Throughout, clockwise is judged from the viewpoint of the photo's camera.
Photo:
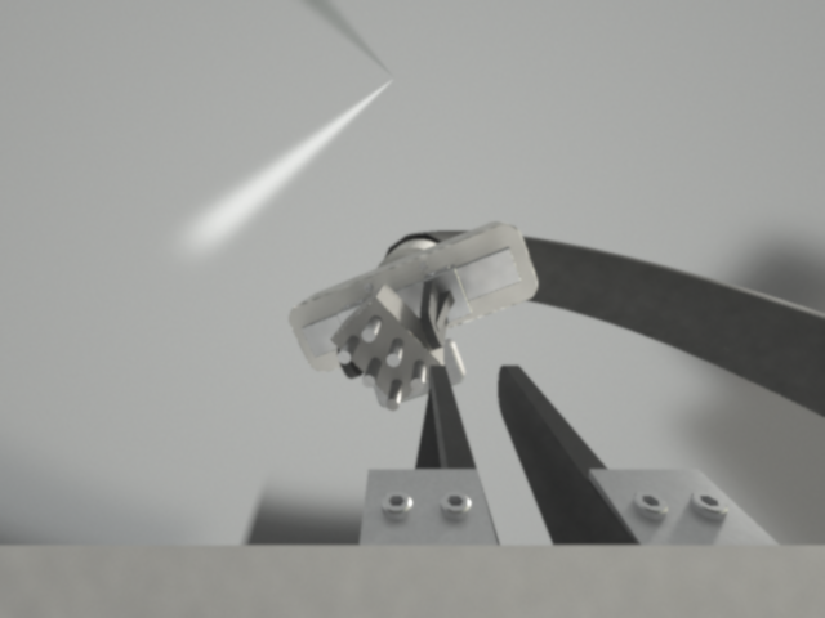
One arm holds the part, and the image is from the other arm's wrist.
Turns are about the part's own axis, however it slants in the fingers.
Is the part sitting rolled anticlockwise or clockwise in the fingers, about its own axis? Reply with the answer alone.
anticlockwise
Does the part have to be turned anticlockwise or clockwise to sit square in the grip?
clockwise
